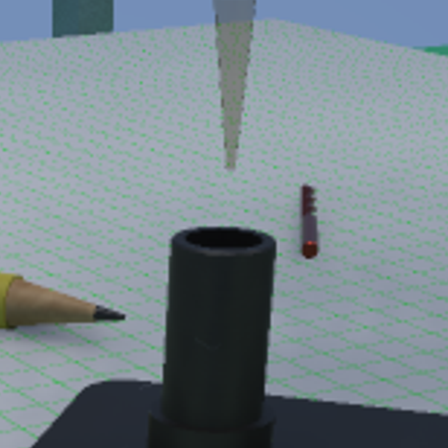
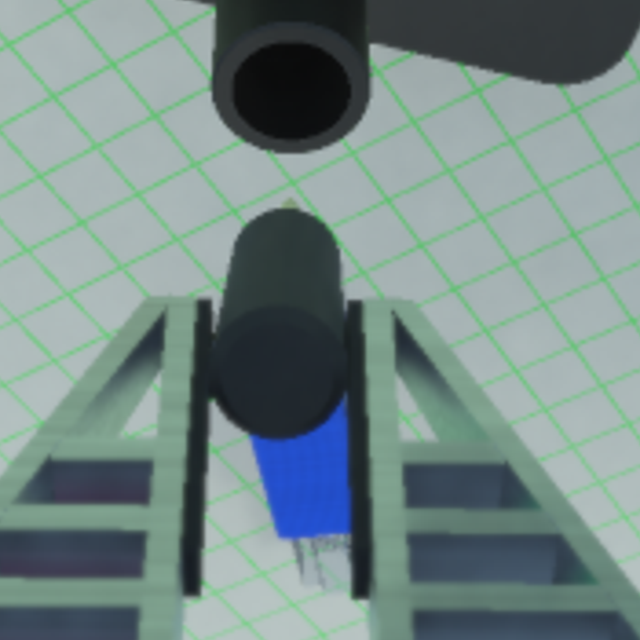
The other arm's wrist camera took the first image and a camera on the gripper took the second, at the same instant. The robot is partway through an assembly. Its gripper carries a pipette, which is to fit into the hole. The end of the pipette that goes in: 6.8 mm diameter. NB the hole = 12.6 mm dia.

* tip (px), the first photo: (230, 169)
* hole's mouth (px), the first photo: (223, 238)
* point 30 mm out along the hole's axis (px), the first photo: (237, 41)
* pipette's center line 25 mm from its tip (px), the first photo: (234, 6)
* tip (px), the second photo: (290, 204)
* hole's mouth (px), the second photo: (291, 91)
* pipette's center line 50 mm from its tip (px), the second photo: (281, 318)
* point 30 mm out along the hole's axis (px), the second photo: (289, 277)
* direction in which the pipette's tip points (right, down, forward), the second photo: [0.01, -0.26, 0.97]
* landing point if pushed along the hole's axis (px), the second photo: (290, 134)
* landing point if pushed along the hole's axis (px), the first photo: (225, 247)
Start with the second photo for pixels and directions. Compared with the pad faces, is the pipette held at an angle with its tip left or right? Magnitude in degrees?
right, 1°
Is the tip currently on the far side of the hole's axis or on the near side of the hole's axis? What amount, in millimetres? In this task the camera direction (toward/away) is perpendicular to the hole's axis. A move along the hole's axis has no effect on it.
far side, 5 mm
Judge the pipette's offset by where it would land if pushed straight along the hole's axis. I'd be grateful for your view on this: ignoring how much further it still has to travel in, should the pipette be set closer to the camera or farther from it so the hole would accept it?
closer
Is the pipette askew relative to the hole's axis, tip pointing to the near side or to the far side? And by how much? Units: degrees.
far side, 28°
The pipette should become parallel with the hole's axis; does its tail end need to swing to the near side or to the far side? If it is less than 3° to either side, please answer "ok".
far side
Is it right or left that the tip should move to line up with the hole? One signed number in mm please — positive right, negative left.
0
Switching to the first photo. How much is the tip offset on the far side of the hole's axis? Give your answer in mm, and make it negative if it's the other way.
-5
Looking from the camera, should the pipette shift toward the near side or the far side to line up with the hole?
Far side
